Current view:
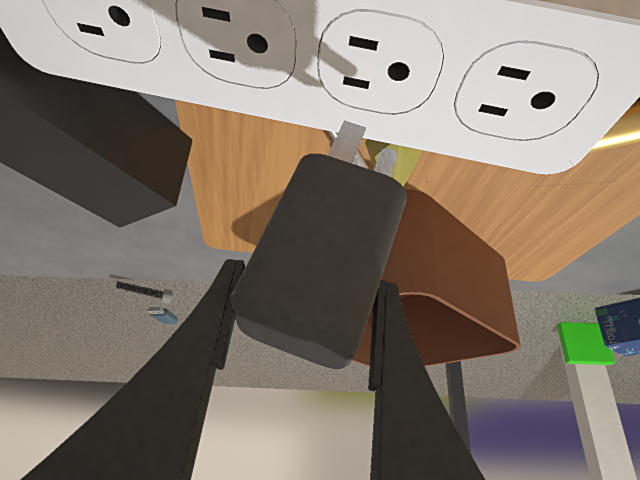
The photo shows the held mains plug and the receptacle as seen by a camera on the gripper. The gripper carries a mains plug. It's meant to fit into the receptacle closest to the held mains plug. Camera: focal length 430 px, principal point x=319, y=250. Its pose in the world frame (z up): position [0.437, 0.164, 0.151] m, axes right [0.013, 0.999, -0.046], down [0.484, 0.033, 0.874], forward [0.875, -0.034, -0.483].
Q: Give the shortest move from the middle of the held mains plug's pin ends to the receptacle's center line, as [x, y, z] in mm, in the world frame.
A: [-11.9, -1.3, -0.4]

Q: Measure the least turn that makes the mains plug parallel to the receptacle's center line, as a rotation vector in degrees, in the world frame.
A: [-8, 1, 0]

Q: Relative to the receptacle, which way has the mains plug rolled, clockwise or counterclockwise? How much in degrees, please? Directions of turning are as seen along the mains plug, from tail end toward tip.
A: 0°

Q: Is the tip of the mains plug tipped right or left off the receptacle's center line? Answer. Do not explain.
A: Right

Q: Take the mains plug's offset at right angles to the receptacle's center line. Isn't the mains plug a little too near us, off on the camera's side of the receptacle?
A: No

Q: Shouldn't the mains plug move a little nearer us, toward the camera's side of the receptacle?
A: Yes

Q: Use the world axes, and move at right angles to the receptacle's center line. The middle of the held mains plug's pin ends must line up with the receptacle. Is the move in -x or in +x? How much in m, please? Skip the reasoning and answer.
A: -x, 0.0119 m

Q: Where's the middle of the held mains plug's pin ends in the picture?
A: x=369, y=147

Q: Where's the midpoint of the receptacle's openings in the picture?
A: x=377, y=67

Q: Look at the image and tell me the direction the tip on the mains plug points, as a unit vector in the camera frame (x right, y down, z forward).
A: [0.34, -0.81, 0.48]

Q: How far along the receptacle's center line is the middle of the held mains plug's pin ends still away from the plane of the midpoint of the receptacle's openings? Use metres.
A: 0.0183 m

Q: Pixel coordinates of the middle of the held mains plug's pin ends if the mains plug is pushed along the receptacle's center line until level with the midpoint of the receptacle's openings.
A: x=377, y=102
